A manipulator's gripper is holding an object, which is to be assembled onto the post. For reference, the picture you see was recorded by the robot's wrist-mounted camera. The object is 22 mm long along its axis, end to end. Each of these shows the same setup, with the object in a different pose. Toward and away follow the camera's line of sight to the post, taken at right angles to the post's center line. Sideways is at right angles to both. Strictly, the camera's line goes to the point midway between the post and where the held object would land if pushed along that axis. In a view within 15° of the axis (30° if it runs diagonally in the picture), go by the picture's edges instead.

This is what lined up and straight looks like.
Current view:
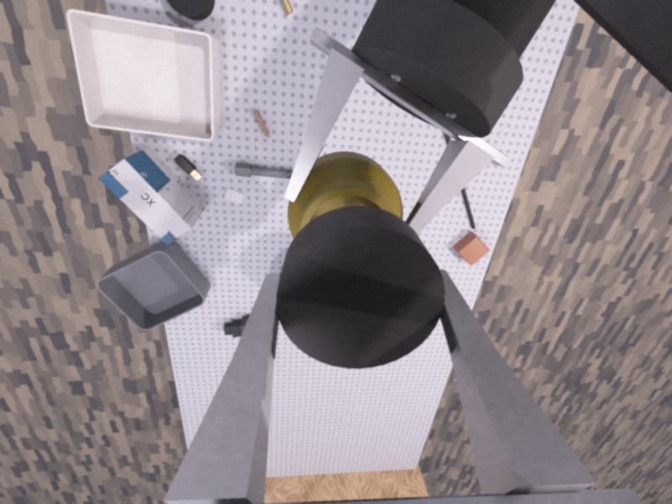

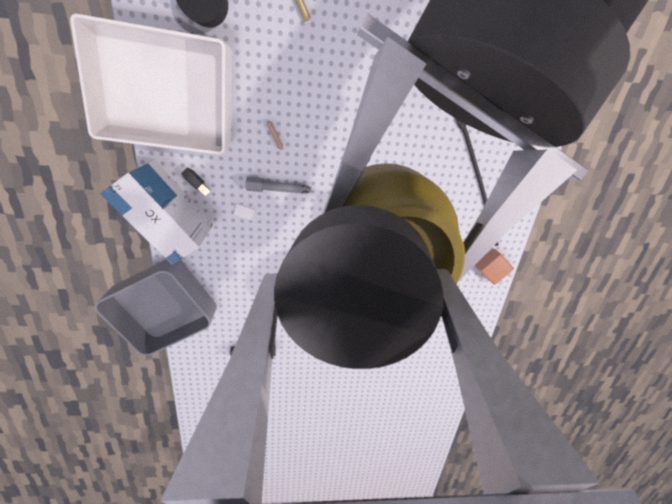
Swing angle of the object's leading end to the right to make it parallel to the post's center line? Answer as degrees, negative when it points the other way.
-7.1
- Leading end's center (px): (358,274)
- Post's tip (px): (403,266)
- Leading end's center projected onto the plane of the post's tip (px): (357,268)

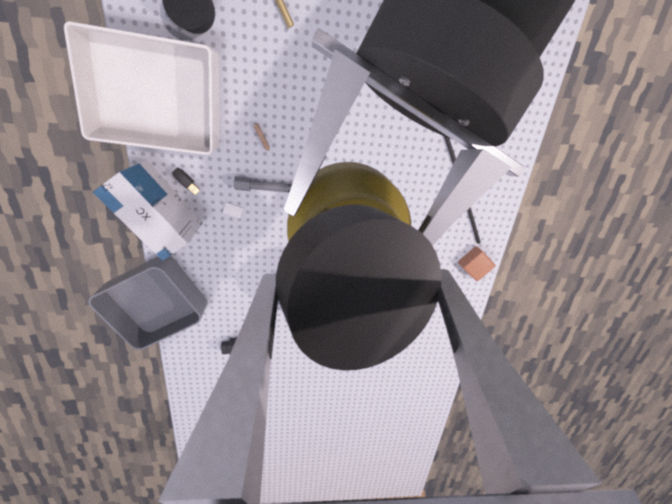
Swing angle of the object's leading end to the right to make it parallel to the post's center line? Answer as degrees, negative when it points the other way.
17.8
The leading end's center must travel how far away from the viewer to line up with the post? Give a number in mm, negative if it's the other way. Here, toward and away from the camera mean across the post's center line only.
0.8
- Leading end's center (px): (347,275)
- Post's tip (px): (353,253)
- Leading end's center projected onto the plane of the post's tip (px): (344,253)

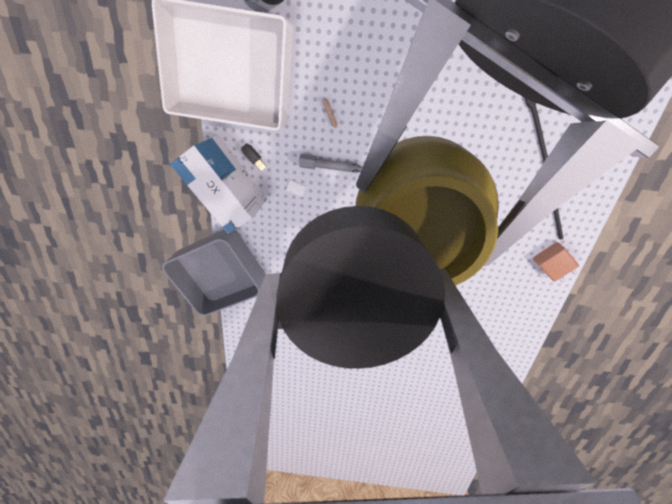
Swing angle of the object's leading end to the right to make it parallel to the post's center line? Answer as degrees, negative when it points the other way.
10.4
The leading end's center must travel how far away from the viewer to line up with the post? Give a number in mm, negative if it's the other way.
-9.7
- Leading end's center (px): (355,274)
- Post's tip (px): (430,237)
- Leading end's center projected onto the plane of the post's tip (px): (358,259)

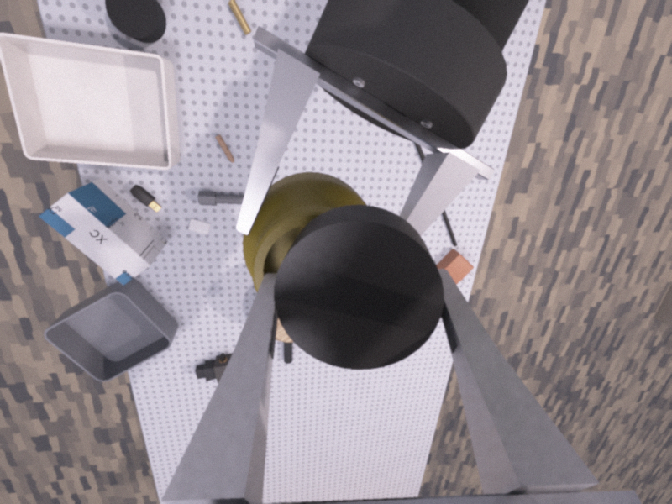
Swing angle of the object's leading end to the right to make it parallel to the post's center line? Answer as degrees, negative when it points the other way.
-10.0
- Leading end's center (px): (358,275)
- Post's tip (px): (315,273)
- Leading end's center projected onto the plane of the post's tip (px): (355,268)

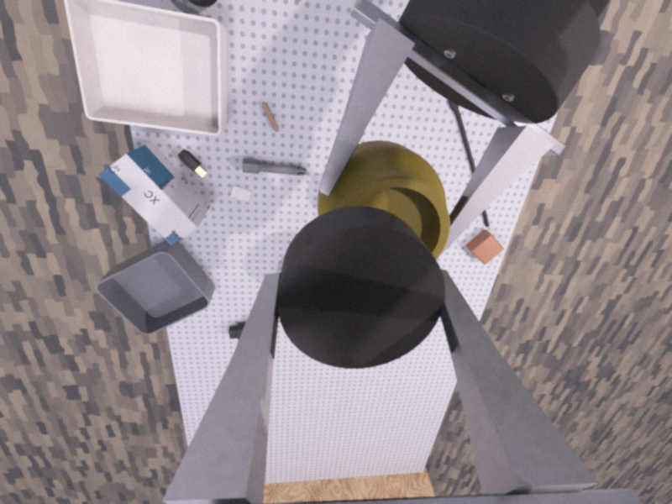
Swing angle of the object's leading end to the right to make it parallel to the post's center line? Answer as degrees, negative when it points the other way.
2.0
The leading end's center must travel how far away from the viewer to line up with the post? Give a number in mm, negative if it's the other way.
-0.8
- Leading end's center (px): (354,274)
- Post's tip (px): (393,234)
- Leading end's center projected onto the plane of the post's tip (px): (349,251)

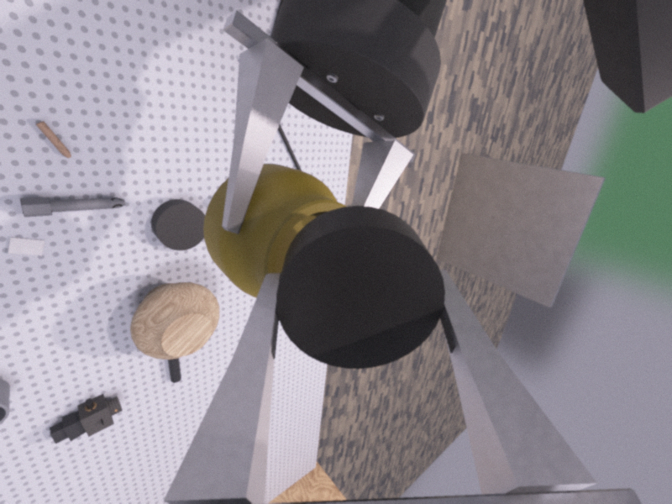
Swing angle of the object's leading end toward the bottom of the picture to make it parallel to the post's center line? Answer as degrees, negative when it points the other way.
22.3
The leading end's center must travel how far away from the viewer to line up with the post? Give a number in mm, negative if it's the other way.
-2.2
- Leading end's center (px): (355,274)
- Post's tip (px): (319,258)
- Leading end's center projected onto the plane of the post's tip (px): (325,256)

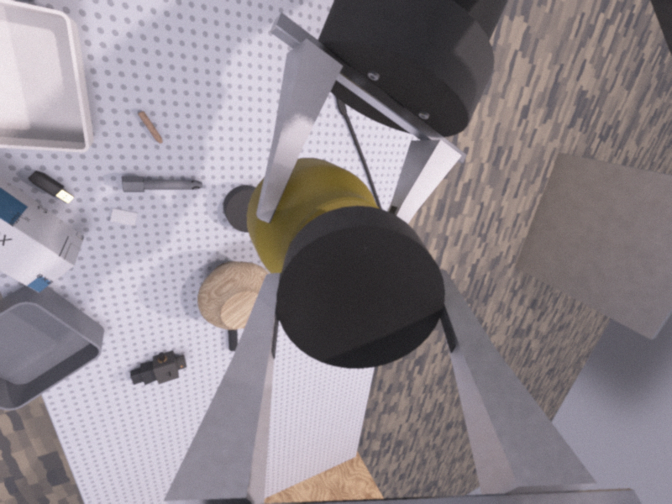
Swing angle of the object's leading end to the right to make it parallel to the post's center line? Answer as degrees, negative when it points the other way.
-15.9
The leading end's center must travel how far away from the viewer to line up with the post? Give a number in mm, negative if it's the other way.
2.5
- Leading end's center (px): (355,274)
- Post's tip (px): (343,254)
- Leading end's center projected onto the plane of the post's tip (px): (336,254)
